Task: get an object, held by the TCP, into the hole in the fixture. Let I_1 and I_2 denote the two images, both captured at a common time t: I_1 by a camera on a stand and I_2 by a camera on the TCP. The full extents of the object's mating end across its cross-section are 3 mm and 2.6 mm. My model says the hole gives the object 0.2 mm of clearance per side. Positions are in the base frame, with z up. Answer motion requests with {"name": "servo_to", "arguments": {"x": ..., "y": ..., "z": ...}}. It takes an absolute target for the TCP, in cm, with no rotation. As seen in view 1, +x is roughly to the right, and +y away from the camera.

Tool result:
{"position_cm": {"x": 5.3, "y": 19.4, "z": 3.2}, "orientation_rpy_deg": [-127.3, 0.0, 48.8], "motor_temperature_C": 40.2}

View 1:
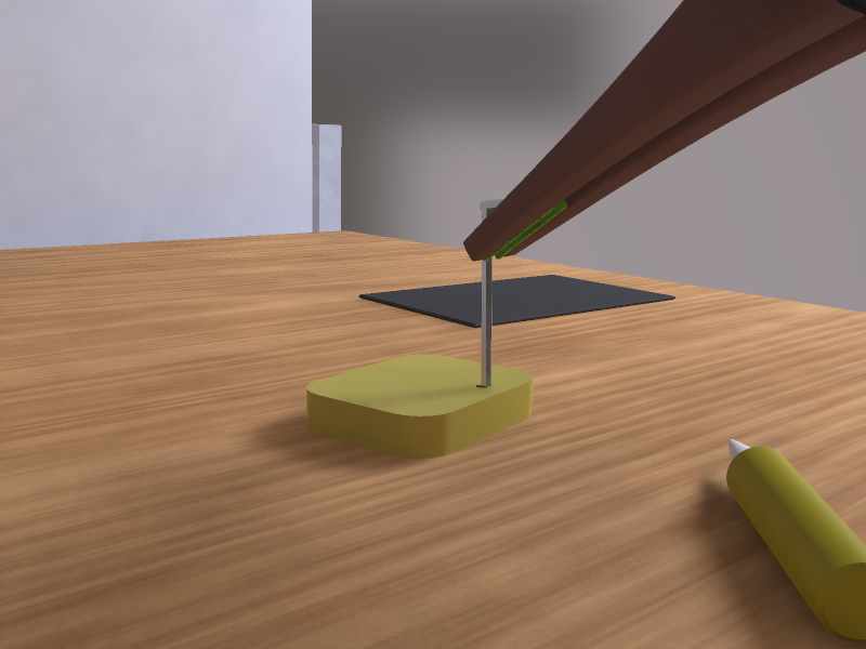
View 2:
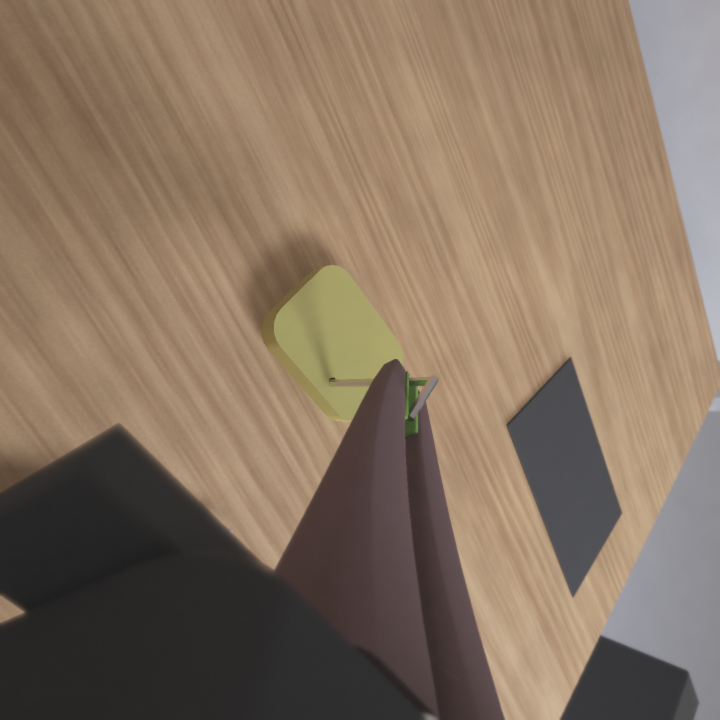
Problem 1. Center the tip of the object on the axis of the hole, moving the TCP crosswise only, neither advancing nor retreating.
{"name": "servo_to", "arguments": {"x": 5.2, "y": 19.5, "z": 3.2}}
